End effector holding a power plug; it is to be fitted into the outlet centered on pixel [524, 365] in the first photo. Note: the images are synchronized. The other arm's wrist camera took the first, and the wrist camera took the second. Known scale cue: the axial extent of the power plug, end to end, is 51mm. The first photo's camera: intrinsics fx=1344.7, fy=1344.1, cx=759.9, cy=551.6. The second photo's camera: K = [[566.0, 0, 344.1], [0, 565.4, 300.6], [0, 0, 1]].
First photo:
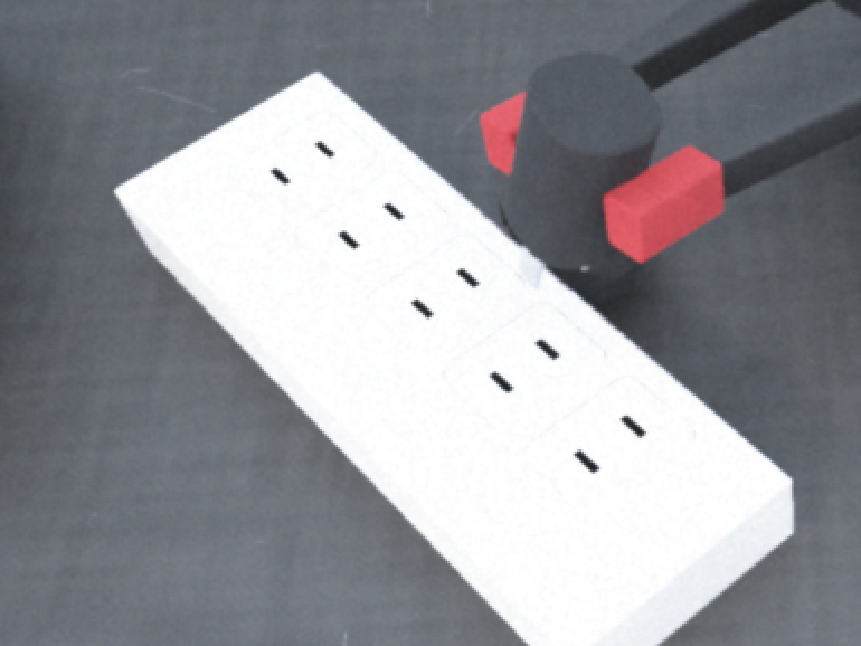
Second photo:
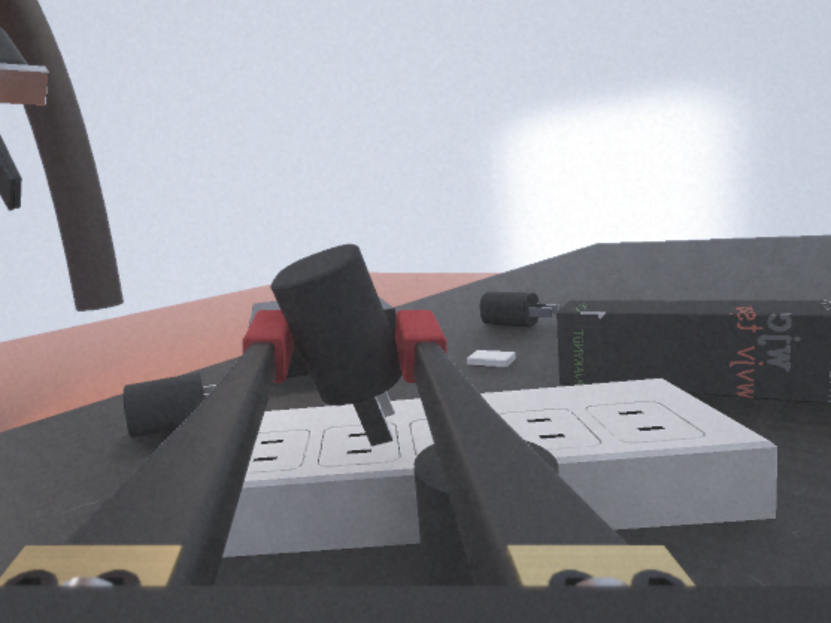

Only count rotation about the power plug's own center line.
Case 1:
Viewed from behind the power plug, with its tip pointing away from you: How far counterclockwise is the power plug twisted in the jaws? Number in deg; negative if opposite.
-7

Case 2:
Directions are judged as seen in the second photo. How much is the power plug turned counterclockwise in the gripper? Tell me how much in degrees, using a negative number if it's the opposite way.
-7
